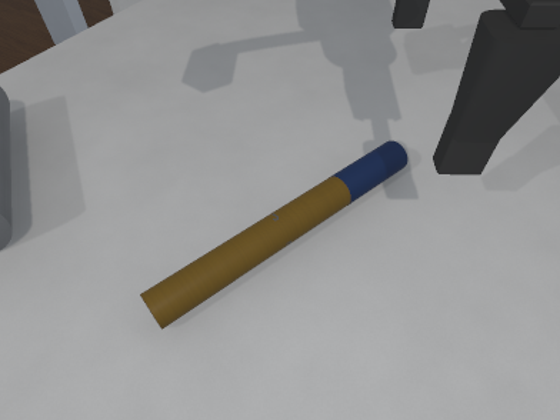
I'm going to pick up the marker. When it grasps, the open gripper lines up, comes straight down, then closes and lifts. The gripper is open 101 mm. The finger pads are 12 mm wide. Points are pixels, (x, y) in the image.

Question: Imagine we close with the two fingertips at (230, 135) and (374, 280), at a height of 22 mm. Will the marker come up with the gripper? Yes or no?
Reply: No
